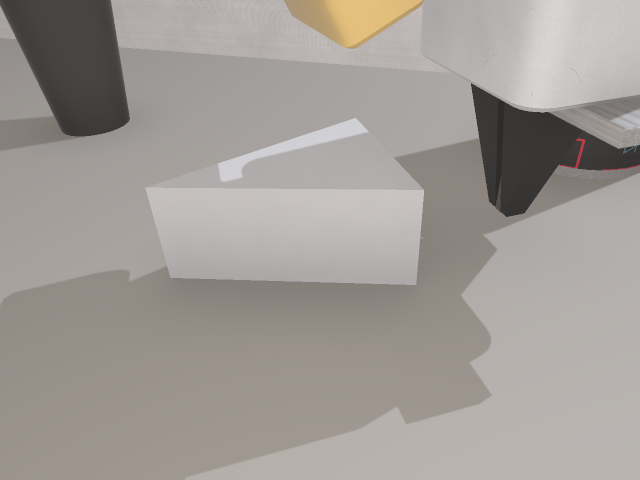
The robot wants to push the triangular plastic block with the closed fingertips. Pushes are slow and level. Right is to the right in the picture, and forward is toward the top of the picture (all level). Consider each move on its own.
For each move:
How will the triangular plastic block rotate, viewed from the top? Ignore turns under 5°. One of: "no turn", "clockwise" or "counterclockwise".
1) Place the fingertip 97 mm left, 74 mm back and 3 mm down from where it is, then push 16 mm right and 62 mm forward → no turn
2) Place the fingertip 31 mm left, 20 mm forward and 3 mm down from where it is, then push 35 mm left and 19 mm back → no turn
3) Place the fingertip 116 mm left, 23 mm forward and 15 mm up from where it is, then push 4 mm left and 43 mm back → counterclockwise
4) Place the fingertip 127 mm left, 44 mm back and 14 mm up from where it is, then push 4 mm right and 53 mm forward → clockwise
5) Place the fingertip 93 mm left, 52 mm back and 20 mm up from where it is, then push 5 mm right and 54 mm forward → clockwise
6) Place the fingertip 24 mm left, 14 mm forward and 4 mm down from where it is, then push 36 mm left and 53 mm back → clockwise
